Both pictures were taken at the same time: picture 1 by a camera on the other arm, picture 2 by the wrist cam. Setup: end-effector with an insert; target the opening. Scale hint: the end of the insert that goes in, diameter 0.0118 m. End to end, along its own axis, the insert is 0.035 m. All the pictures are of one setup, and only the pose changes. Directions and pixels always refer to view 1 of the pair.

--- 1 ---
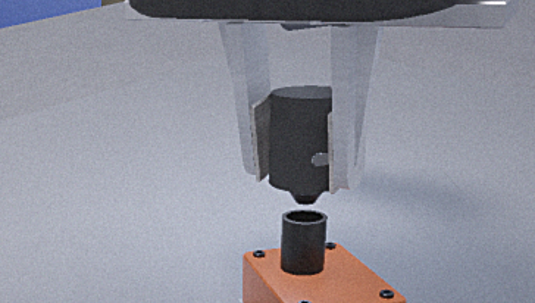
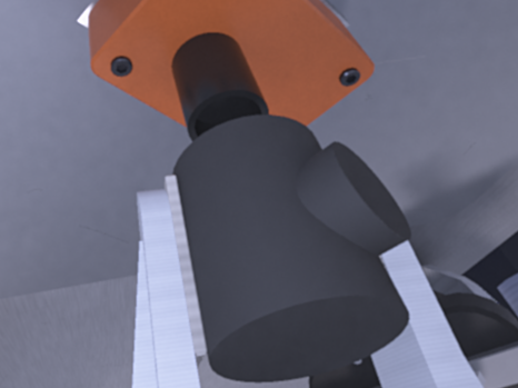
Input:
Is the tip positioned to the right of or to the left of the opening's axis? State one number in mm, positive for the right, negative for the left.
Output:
0
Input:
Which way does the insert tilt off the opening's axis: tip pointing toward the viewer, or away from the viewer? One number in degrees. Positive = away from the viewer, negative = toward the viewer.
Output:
0.0
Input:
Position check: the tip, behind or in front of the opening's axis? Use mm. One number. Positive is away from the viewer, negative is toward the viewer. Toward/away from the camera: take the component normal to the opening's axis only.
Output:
0
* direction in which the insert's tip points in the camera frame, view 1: [0.02, 0.90, 0.44]

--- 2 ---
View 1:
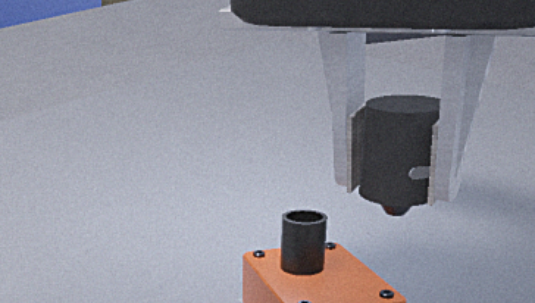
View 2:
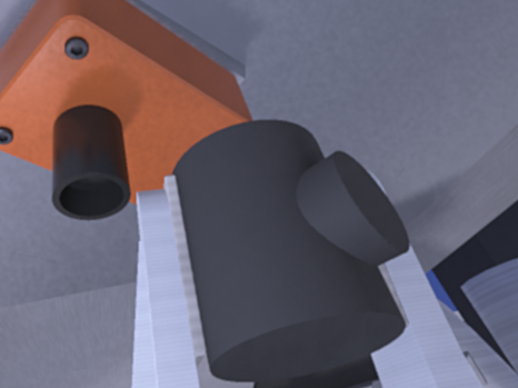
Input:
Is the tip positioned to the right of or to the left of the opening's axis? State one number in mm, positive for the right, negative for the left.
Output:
+29
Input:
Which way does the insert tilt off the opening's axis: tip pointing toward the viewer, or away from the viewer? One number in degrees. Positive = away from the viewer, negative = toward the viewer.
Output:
+2.7
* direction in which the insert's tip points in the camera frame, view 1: [0.04, 0.88, 0.48]

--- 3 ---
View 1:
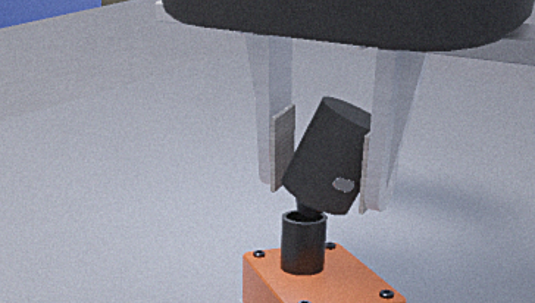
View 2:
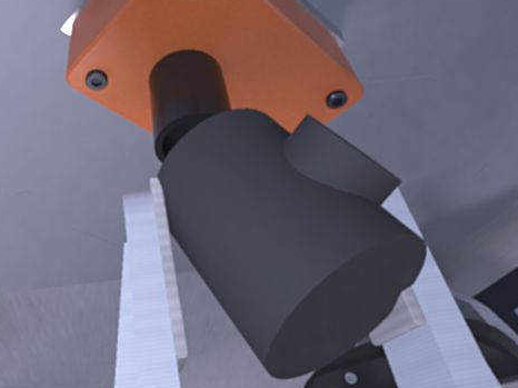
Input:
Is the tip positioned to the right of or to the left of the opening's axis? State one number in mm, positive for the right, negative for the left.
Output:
0
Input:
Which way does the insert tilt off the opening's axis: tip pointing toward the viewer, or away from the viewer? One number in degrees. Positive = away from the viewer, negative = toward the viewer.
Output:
+3.0
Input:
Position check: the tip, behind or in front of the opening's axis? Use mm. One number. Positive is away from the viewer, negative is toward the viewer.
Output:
0
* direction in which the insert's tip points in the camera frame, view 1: [-0.38, 0.78, 0.50]

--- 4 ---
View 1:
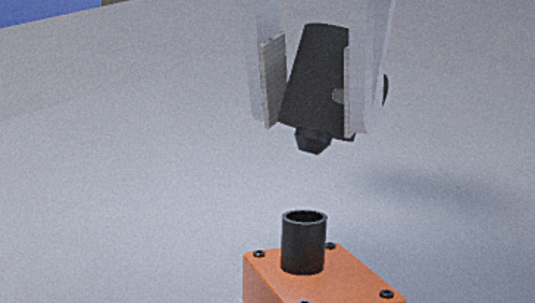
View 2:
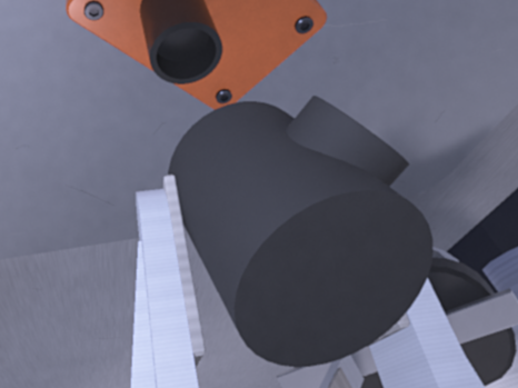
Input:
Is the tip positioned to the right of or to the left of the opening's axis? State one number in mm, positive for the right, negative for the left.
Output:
0
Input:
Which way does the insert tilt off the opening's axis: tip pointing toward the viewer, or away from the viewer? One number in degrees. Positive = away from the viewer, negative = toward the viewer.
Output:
-15.9
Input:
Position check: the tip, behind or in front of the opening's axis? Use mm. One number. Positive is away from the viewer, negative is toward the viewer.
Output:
-7
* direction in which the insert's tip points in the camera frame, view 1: [-0.27, 0.94, 0.21]
